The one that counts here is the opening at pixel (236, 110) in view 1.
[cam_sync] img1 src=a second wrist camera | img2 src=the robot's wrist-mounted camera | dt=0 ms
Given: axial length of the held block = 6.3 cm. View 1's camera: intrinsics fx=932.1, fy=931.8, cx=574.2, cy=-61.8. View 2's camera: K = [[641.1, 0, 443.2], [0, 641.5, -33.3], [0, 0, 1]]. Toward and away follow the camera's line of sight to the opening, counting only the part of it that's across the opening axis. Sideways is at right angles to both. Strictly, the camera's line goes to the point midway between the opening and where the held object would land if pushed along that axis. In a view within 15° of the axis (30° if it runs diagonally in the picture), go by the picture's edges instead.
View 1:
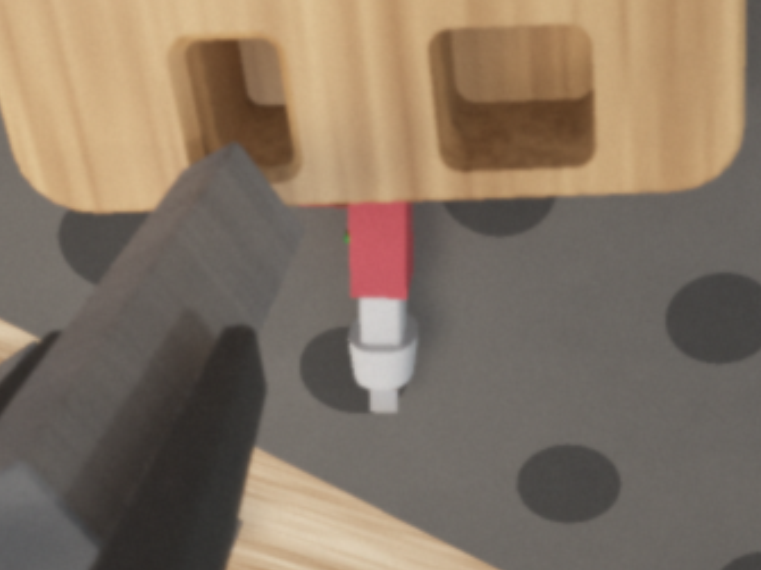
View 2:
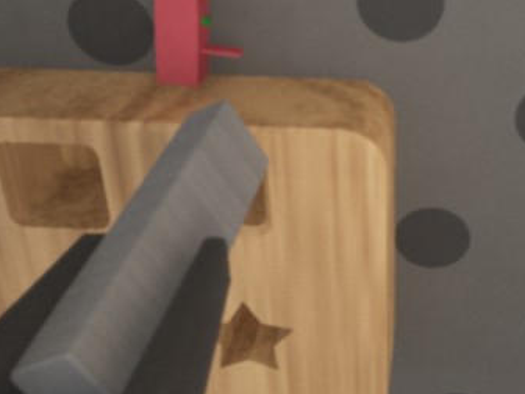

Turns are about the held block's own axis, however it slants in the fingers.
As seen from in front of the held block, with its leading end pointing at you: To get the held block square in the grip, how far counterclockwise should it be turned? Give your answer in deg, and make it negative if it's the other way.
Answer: 27
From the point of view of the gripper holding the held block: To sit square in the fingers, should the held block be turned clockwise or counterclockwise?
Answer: clockwise
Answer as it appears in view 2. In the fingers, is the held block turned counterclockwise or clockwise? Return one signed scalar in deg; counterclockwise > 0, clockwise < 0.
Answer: 27
